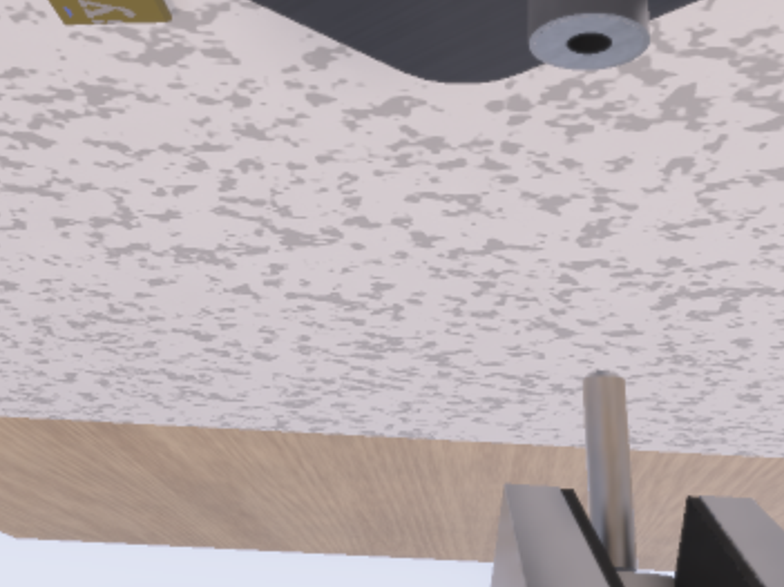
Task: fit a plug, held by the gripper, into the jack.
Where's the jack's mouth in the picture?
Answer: (589, 43)
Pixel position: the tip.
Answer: (603, 374)
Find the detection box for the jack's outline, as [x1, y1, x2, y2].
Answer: [565, 32, 612, 53]
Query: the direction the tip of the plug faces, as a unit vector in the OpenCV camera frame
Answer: [0.04, -0.89, 0.45]
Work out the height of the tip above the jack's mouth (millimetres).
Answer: 25.8
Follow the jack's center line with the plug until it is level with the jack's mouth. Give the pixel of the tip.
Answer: (591, 129)
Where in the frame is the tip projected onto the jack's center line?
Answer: (602, 316)
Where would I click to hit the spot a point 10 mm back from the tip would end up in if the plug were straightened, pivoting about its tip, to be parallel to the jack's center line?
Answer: (608, 482)
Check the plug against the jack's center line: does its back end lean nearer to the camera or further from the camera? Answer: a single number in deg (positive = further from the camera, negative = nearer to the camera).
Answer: 1
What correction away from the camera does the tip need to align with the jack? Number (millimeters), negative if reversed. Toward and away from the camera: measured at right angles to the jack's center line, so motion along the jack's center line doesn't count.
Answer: -19.0
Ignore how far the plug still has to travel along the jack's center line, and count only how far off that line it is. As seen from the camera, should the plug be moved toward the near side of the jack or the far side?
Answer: near
